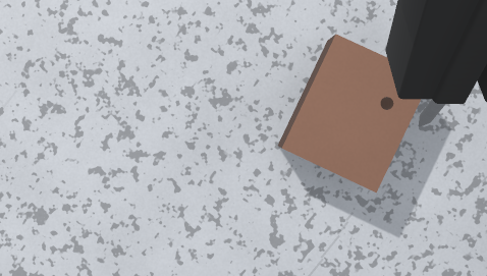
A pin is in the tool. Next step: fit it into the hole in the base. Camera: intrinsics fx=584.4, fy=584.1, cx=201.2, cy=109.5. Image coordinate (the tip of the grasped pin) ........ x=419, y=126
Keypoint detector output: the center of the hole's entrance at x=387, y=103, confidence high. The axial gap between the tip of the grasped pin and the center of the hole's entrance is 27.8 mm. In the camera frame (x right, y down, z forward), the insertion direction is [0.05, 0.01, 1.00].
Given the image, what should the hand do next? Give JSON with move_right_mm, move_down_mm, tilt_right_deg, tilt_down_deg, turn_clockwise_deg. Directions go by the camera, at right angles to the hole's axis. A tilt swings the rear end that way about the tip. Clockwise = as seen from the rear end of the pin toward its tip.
{"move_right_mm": 0.1, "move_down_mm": -5.6, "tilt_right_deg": -3, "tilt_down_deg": 26, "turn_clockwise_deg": 0}
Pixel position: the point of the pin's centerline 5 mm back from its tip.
x=427, y=116
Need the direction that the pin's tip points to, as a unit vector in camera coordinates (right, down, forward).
[0.00, 0.45, 0.89]
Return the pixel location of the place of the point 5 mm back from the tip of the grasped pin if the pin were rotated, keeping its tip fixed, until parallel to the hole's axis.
x=426, y=126
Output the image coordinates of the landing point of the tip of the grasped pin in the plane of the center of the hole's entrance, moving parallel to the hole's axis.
x=386, y=123
